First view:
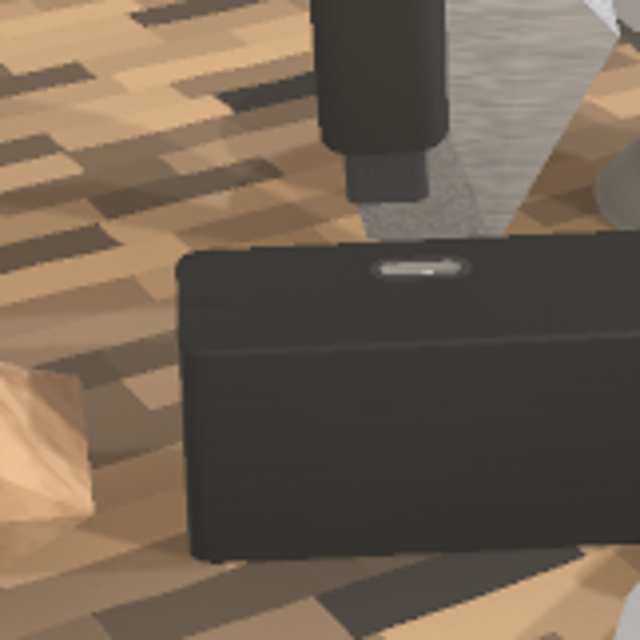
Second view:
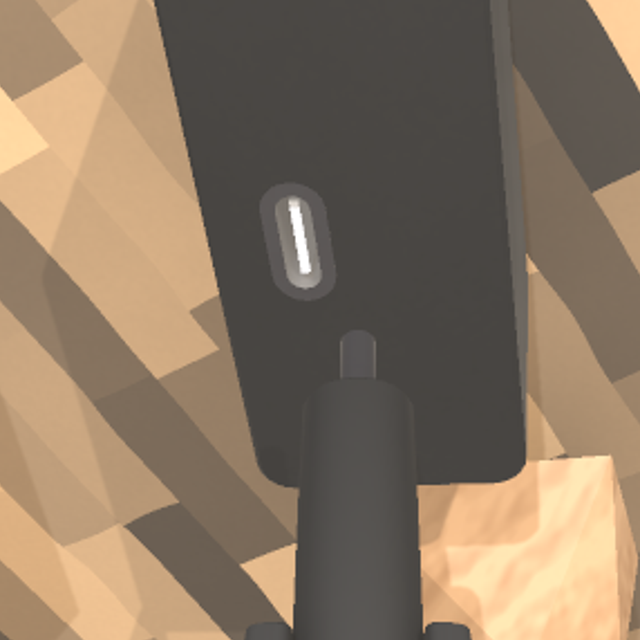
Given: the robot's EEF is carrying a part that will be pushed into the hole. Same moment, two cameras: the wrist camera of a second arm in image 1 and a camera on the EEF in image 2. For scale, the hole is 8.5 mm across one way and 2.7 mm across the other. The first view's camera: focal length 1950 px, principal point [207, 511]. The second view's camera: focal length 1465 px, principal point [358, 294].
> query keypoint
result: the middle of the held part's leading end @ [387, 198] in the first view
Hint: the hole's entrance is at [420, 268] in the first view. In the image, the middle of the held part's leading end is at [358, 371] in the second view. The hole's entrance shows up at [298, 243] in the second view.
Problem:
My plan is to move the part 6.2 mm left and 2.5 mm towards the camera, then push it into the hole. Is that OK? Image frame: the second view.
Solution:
No. Swing the part's tail end 6° left and 2° towards the camera, pivoting on its tip. Turn it 7° counterclockwise, as seen from its tail end. Then make that move, and push it straight in.
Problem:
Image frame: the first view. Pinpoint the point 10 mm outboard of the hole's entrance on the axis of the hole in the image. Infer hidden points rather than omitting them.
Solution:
[423, 181]
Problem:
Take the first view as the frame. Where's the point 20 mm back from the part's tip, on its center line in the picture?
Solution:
[377, 13]
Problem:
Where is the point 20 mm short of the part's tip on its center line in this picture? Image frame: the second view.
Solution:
[358, 592]
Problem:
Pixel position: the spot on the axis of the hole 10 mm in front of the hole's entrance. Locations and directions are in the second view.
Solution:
[280, 321]
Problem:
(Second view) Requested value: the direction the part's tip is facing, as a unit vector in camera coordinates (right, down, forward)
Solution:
[0.00, -0.64, 0.77]
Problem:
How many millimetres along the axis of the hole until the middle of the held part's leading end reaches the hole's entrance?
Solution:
10.7 mm
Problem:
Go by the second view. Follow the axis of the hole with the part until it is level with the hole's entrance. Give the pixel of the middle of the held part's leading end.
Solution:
[371, 284]
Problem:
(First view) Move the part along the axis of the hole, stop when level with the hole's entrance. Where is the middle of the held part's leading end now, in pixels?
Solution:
[386, 292]
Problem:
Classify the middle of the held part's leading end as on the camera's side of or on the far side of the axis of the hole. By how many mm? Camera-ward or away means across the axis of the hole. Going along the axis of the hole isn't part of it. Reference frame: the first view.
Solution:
Camera's side, 5.6 mm
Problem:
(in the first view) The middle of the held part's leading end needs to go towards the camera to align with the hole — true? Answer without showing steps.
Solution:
No
